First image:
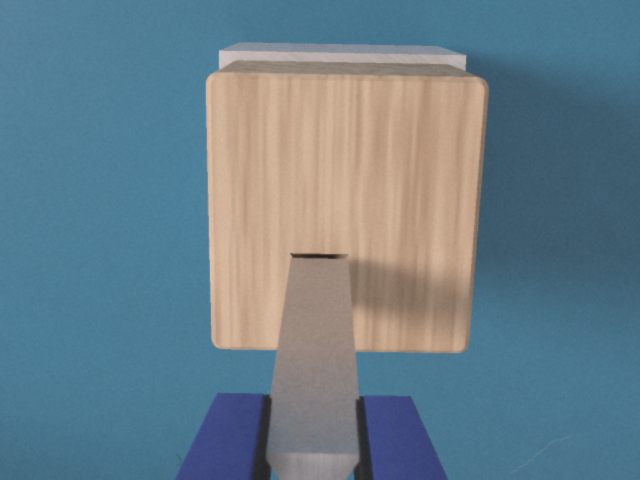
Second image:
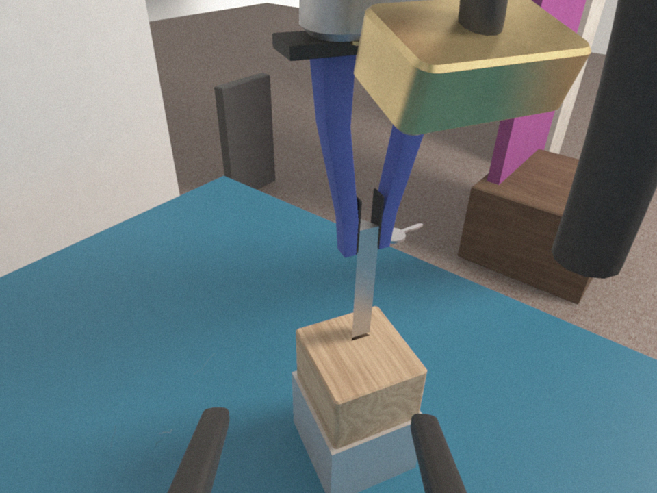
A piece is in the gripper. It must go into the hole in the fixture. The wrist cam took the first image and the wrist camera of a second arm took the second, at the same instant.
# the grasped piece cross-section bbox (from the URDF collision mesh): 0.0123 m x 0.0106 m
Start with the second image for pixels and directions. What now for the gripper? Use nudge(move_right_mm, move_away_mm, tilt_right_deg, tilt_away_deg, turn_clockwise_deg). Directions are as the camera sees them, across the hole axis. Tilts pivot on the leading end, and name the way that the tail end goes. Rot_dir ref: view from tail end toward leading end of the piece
nudge(0.1, -0.1, 0, 0, 0)
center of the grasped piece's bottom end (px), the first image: (319, 274)
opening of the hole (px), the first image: (319, 269)
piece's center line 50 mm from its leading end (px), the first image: (315, 381)
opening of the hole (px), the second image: (358, 334)
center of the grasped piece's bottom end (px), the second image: (358, 330)
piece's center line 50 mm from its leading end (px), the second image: (363, 264)
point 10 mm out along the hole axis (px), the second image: (358, 322)
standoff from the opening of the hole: 3 mm
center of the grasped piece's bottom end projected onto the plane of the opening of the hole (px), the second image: (358, 333)
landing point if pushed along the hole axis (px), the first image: (319, 270)
